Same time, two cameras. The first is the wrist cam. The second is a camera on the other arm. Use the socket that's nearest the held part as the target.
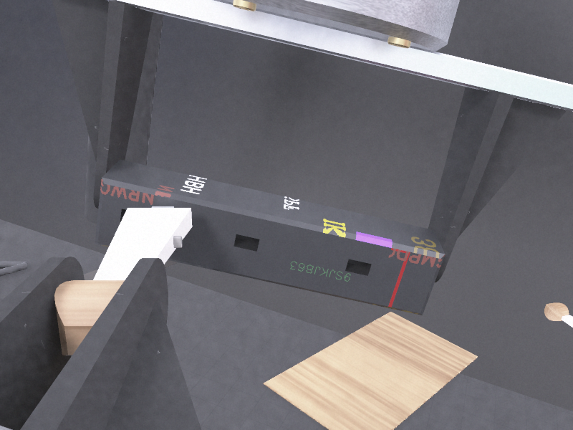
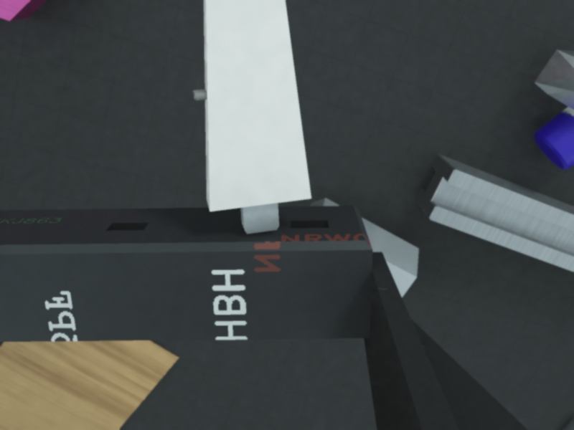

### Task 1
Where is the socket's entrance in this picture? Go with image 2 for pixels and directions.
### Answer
(309, 224)
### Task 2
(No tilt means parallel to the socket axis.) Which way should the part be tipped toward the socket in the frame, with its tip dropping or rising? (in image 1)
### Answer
rising
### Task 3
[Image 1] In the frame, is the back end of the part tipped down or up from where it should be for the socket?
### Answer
up
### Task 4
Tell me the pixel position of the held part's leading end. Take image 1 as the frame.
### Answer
(164, 210)
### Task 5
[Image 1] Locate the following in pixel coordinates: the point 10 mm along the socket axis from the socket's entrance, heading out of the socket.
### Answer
(120, 234)
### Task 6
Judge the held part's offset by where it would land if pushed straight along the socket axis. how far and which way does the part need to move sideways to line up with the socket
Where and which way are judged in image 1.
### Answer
8.3 mm left
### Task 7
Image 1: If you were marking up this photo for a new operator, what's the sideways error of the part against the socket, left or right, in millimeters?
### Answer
Right, 8.3 mm
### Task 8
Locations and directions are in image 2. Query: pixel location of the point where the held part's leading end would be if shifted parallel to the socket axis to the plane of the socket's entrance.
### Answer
(260, 233)
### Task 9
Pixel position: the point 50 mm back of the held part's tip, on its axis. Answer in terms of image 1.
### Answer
(107, 303)
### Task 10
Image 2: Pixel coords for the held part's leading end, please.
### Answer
(260, 228)
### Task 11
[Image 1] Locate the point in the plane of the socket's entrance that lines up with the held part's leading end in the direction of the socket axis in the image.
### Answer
(164, 209)
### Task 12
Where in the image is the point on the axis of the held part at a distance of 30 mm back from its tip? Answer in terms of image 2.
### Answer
(245, 25)
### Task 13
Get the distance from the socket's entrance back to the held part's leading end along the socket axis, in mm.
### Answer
0.9 mm
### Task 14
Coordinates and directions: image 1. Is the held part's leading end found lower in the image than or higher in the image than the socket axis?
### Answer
Higher
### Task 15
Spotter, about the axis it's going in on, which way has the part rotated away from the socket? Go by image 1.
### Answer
Counterclockwise
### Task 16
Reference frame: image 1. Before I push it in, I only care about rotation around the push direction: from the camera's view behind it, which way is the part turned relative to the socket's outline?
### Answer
Counterclockwise
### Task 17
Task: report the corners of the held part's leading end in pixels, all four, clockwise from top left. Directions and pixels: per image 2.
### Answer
(244, 227), (273, 223), (276, 229), (247, 233)
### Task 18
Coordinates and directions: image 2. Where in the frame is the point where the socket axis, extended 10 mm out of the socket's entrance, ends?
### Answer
(309, 163)
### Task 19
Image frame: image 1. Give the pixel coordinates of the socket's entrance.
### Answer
(132, 217)
